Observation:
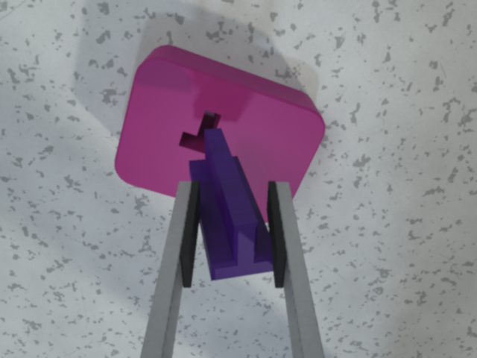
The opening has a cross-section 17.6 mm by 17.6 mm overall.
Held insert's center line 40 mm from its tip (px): [237, 226]

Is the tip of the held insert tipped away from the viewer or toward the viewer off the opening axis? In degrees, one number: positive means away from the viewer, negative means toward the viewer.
-4

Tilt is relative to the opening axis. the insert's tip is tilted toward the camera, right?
yes
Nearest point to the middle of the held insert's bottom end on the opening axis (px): [203, 156]
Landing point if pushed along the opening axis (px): [214, 126]
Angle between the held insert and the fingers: 12 degrees
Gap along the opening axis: 22 mm
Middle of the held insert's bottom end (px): [212, 149]
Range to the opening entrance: 15.5 cm
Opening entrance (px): [206, 132]

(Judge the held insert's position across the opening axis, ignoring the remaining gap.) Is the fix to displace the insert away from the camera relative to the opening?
Yes

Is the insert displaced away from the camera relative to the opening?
No

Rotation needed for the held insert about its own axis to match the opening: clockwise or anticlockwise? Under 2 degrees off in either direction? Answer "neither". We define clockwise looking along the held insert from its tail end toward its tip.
Clockwise
